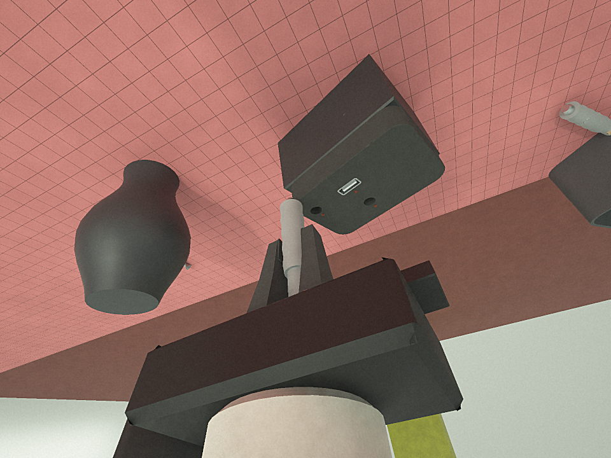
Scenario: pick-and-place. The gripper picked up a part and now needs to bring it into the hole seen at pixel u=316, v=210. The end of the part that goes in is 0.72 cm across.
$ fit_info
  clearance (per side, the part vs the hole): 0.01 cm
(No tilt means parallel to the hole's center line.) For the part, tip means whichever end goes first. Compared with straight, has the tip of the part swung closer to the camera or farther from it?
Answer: farther
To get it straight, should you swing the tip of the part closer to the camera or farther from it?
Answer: closer
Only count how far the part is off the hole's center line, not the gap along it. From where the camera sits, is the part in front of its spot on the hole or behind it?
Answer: in front
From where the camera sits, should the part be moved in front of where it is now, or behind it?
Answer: behind
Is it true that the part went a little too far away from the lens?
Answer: No
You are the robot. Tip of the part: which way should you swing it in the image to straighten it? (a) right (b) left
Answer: b
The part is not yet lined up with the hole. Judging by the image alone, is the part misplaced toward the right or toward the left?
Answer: Toward the left
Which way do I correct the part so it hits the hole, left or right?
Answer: right
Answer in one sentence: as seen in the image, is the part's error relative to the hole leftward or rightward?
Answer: Its error is leftward.
